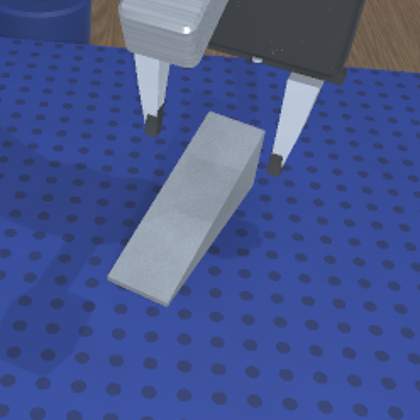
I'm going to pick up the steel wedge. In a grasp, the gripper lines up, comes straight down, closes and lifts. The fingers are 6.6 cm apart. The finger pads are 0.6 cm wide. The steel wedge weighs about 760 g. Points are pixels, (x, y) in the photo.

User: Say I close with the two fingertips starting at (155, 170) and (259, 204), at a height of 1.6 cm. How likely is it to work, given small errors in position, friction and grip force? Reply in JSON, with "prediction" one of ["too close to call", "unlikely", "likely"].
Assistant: {"prediction": "likely"}
